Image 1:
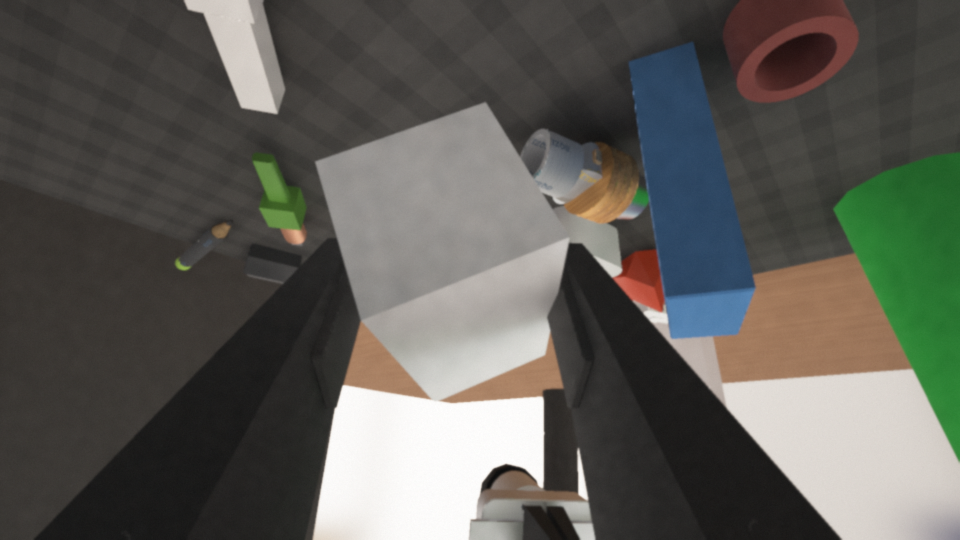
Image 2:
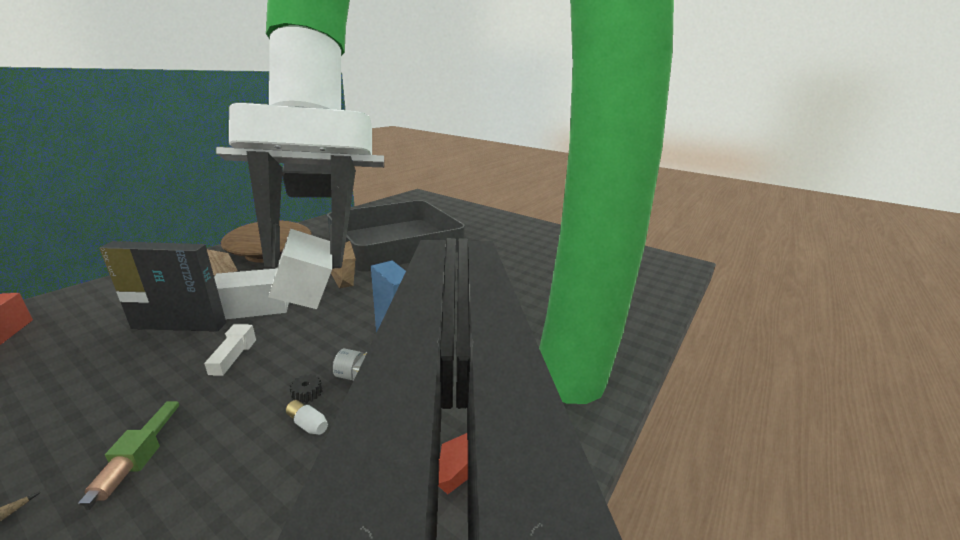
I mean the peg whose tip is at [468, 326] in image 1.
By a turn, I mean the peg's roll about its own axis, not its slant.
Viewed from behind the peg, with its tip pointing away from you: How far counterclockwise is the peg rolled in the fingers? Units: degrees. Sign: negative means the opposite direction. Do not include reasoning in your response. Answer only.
22

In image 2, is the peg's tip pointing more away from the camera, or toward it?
Toward
